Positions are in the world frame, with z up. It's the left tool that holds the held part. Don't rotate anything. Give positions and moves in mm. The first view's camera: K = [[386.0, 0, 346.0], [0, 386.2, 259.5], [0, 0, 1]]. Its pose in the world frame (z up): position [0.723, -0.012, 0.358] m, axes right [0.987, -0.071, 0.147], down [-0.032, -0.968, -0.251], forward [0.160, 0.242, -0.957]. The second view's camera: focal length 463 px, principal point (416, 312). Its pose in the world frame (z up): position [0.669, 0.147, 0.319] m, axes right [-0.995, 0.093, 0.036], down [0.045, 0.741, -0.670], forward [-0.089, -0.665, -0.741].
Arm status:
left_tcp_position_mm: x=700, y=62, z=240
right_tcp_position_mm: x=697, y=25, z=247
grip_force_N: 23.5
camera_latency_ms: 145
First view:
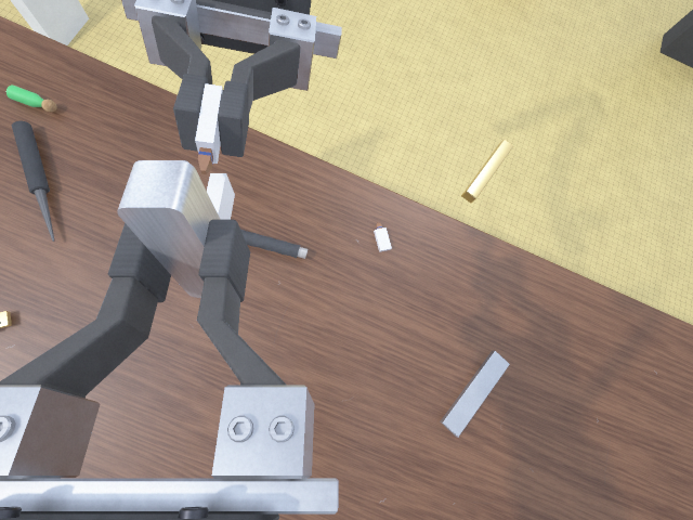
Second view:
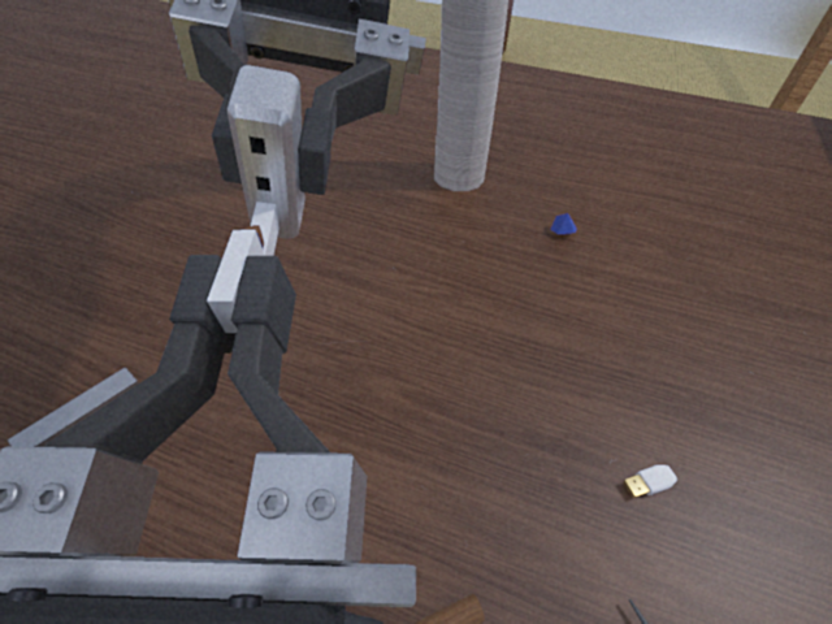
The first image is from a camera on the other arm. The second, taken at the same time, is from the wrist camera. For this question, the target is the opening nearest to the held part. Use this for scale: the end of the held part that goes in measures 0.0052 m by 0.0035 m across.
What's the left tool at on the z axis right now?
240 mm
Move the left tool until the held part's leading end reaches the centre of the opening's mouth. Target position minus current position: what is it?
x=0, y=-15, z=4
